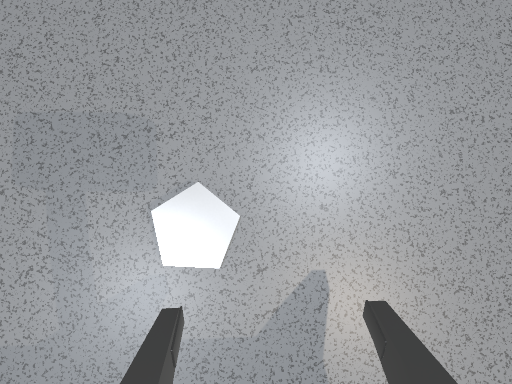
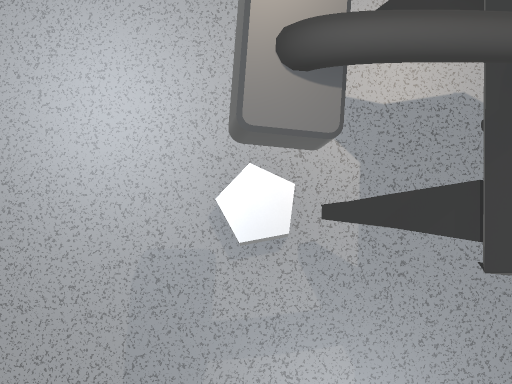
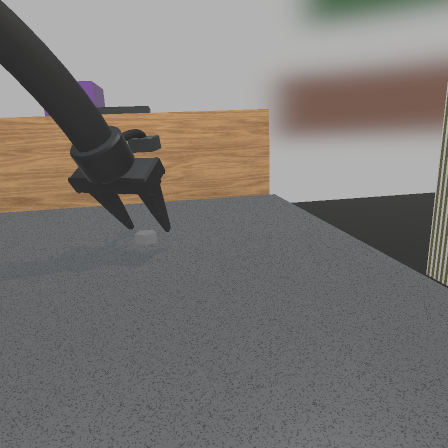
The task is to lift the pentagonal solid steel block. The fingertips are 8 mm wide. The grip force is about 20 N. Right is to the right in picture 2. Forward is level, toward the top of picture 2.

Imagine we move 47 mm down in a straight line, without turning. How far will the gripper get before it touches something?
About 34 mm
